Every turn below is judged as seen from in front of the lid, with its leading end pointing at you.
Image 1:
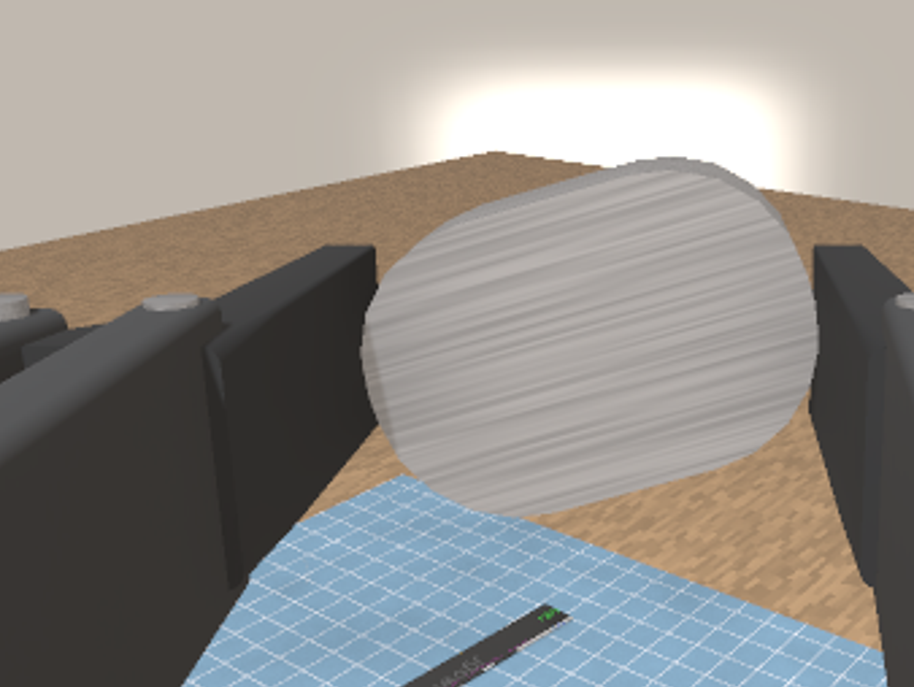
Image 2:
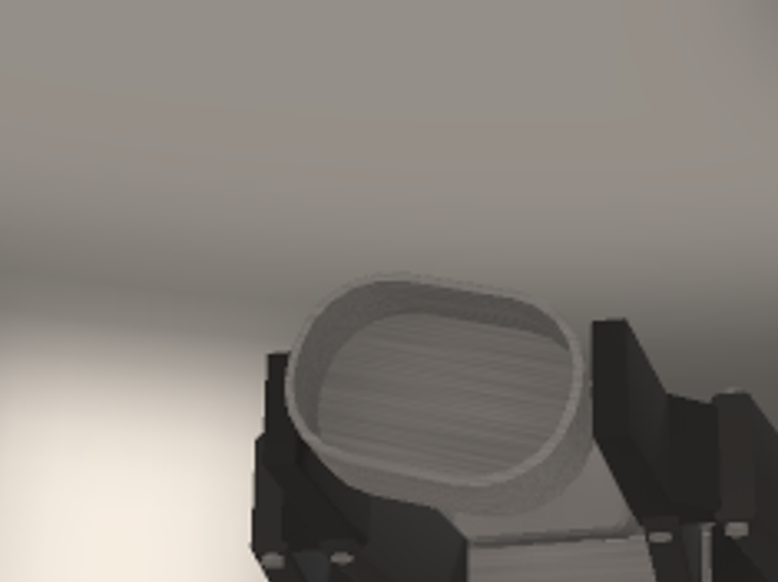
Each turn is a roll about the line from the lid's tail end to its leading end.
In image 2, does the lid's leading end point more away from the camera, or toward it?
toward
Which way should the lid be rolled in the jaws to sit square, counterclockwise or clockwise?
counterclockwise
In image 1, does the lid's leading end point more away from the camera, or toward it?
away
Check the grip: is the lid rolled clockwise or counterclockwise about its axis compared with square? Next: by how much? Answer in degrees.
16 degrees clockwise
